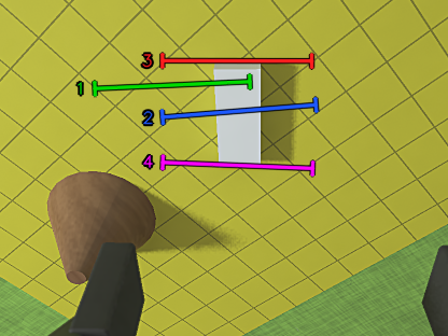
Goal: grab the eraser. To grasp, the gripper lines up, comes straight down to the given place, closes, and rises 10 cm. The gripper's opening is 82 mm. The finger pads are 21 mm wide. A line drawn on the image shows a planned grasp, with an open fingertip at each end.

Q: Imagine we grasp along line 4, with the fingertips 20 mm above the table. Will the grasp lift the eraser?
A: No.
